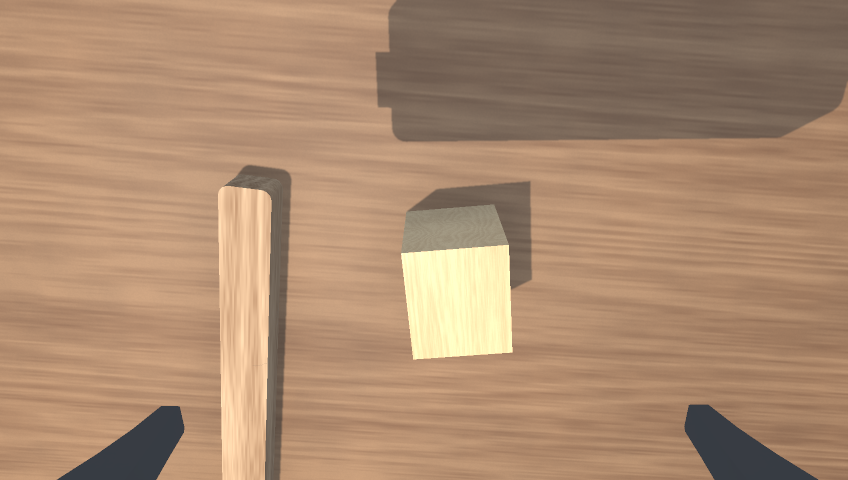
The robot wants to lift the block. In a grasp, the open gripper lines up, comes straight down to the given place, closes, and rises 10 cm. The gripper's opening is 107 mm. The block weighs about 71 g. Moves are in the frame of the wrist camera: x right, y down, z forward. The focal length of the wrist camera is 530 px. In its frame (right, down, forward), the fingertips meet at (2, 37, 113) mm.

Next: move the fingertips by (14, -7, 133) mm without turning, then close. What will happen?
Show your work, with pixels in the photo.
Open fingertips: (342, 306) and (574, 305)
Their height above the table: 34 mm
Way in: clear.
The fingers overlap it by 18 mm from their tips.
Width at the pads: 44 mm
Once gripped, the pads press on it about 5° from head-on.
Weight: about 71 g
Center of mass: (455, 277), 10 mm horizontally from the middle of where it's gripped
The pads can hold that.
Answer: It's held firmly, and lifts cleanly.

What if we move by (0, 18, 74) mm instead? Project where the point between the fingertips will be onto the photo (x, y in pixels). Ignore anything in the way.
(429, 398)

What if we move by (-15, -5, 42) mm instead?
(378, 349)

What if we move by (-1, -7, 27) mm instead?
(427, 357)

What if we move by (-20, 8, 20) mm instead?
(352, 423)

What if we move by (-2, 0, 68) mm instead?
(424, 350)

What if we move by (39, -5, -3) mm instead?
(624, 397)

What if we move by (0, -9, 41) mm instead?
(430, 339)
